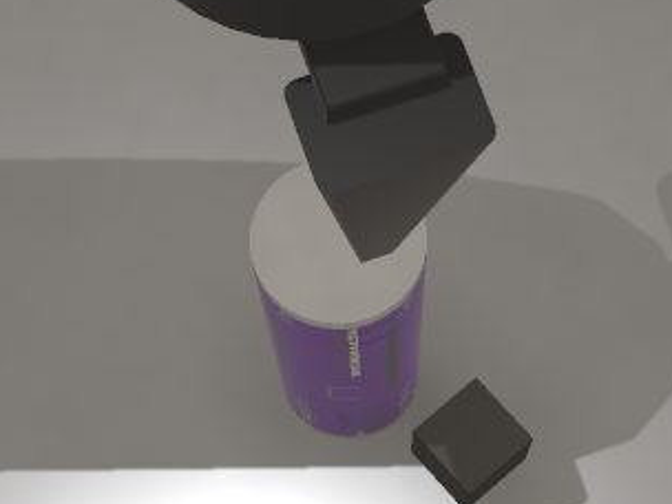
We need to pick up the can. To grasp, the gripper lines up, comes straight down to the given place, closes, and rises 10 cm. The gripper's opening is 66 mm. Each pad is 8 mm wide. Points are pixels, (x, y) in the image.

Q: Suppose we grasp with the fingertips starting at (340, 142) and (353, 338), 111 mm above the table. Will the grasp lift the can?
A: No
